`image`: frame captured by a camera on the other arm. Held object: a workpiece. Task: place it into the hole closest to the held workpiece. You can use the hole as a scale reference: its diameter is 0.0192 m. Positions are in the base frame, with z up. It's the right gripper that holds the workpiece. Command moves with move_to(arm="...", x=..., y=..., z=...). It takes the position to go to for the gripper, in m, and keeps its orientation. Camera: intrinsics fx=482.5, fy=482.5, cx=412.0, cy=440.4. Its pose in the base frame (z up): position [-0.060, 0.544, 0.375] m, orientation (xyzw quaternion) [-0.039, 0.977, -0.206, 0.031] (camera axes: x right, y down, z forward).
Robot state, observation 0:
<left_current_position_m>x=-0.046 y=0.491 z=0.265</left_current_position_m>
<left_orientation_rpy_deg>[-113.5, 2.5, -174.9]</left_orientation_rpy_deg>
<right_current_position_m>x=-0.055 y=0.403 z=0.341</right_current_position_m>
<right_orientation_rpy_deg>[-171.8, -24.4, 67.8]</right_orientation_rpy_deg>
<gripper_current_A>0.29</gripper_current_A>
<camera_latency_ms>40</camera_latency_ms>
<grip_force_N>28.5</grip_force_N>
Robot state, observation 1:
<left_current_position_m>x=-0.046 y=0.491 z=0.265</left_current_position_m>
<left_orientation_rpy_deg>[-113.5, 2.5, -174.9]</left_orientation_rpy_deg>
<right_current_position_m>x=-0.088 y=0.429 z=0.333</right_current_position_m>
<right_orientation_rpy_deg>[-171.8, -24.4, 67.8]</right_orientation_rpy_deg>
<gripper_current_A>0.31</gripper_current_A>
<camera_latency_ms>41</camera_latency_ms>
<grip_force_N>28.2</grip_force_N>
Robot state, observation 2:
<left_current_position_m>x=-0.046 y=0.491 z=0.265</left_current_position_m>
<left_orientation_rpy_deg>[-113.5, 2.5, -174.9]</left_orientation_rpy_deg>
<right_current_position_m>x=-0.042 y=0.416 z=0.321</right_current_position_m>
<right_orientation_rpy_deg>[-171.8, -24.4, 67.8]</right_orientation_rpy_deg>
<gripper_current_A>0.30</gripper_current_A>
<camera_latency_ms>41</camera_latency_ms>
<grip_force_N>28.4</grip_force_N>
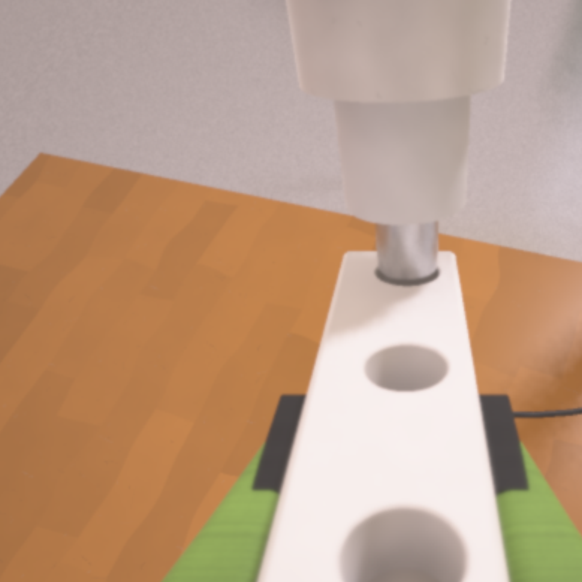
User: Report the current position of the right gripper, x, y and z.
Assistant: x=-0.042 y=0.416 z=0.321

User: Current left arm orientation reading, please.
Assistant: [-113.5, 2.5, -174.9]

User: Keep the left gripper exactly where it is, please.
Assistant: move_to(arm="left", x=-0.046, y=0.491, z=0.265)
